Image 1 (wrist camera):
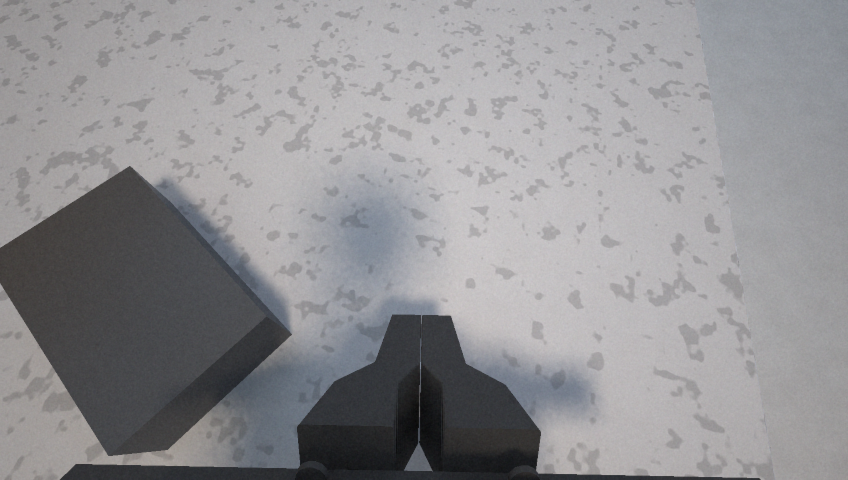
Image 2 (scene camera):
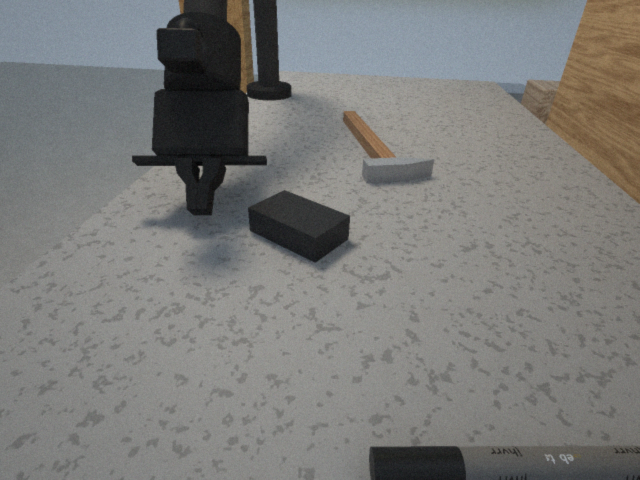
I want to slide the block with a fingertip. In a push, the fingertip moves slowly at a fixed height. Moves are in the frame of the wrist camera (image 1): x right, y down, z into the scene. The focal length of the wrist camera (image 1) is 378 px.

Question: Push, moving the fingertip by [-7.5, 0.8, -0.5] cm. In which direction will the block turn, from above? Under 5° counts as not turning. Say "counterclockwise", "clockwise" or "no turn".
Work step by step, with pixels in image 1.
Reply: The push goes from [420, 350] to [159, 382].
In image 1, it goes mostly left.
The center of mass is at [147, 298]. Projected to the push's height, it's at [139, 294].
The push's line passes below the center of mass.
Pushing left, below the center of mass, turns it clockwise.
Answer: clockwise

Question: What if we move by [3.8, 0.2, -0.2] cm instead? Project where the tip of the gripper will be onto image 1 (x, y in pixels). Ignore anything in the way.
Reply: [551, 358]
